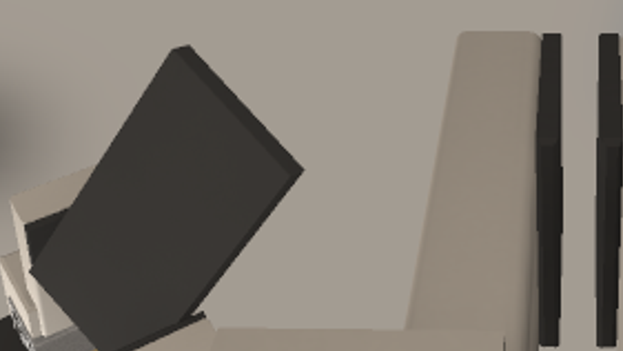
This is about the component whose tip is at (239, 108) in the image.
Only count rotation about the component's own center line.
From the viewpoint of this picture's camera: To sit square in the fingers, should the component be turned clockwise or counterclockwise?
clockwise
